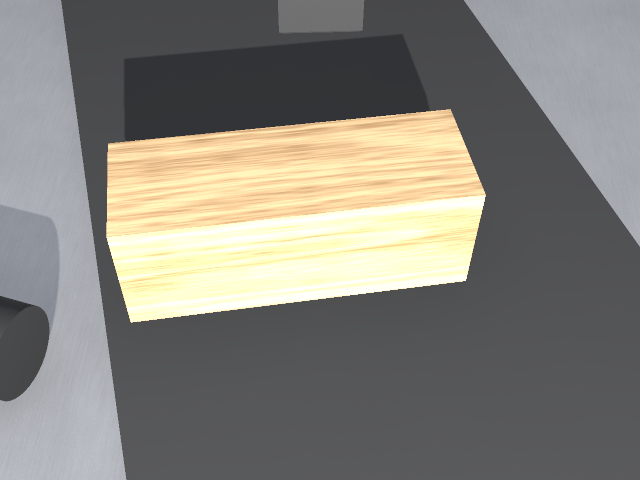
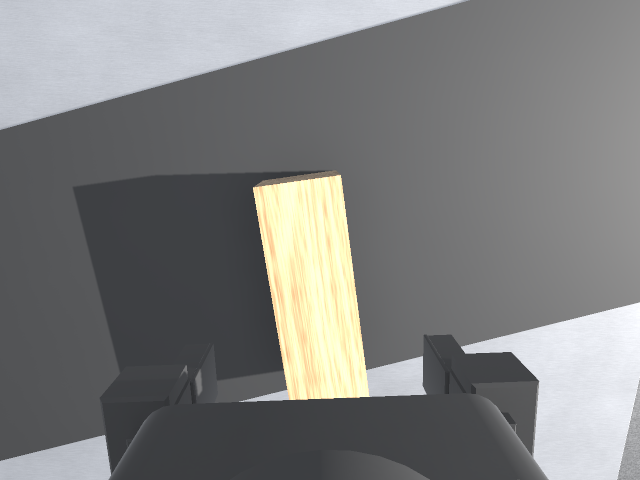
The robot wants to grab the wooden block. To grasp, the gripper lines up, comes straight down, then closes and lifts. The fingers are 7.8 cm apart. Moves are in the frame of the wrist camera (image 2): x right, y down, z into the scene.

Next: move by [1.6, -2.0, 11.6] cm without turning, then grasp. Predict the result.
A finger hits the wooden block on the way in.

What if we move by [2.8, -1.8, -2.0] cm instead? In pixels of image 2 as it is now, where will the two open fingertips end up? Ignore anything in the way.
[287, 332] and [522, 323]

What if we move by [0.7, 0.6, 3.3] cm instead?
[249, 360] and [421, 353]
